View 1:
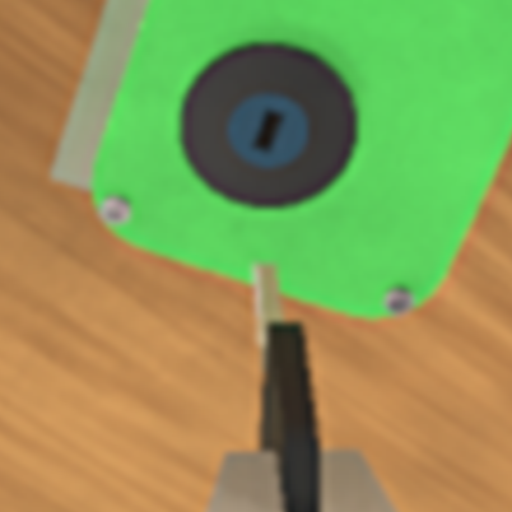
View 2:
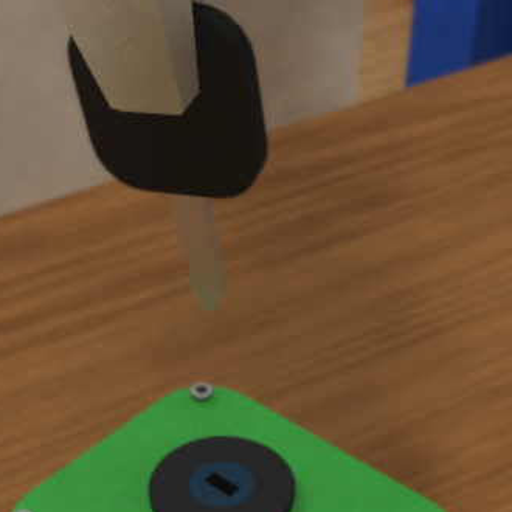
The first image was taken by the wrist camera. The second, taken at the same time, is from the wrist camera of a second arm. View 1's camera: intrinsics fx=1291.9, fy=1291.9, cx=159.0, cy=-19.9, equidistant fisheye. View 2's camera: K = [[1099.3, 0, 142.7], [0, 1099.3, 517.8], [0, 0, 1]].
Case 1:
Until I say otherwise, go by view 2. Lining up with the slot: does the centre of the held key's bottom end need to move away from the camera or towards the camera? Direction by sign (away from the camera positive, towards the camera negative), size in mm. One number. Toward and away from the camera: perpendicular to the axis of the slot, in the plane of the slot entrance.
-0.1
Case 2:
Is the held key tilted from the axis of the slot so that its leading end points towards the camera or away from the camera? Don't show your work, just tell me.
Away
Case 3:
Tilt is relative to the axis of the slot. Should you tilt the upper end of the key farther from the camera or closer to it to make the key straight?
farther
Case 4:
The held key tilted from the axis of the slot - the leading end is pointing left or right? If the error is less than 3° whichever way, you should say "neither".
Right
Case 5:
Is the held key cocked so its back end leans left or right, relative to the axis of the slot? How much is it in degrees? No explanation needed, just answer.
Left, 8.3°
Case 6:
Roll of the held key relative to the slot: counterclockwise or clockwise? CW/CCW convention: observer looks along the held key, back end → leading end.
Counterclockwise
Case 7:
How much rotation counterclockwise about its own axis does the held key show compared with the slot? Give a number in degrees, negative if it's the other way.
17.7
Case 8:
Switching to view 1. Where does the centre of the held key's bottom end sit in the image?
[263, 269]
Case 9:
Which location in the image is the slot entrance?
[268, 130]
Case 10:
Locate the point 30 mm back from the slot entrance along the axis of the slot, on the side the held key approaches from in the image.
[263, 224]
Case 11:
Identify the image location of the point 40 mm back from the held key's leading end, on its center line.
[290, 508]
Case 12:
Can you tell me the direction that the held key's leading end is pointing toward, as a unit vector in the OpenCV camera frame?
[0.00, -0.41, 0.91]
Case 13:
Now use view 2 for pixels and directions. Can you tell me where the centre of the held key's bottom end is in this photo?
[211, 305]
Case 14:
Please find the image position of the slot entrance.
[221, 484]
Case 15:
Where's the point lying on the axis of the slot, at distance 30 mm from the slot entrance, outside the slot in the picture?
[218, 356]
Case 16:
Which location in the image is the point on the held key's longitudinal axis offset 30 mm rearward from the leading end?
[175, 136]
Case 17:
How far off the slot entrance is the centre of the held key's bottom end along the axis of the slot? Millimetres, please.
40.0 mm
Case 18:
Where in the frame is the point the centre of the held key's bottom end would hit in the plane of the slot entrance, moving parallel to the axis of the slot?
[216, 483]
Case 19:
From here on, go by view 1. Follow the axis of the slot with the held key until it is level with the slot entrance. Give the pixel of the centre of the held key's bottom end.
[270, 136]
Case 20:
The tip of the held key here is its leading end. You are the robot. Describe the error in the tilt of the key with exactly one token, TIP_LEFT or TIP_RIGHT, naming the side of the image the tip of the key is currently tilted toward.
TIP_LEFT
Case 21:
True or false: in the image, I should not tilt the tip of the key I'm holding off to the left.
True
